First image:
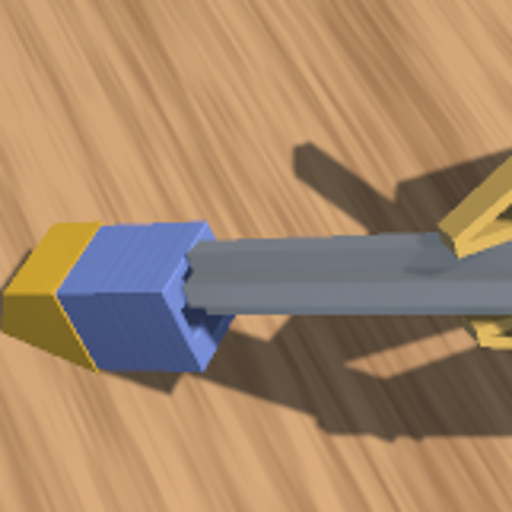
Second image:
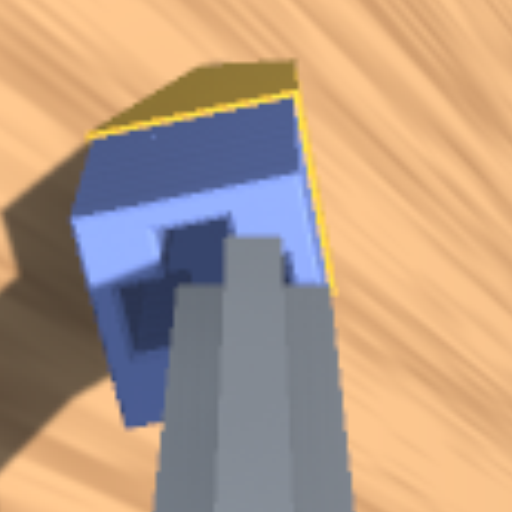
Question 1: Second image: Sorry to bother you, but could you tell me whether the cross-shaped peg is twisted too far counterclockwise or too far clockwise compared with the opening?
Clockwise
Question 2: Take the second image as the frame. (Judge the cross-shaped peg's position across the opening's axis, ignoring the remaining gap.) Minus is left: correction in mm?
-4.4 mm
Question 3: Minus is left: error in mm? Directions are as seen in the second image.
4.4 mm
